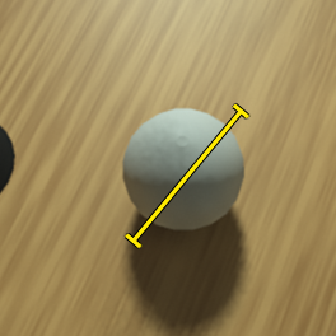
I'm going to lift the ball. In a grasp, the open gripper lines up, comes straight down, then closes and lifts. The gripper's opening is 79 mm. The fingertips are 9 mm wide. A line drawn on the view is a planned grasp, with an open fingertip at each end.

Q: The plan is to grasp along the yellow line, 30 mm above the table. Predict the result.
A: It's held firmly, and lifts cleanly.
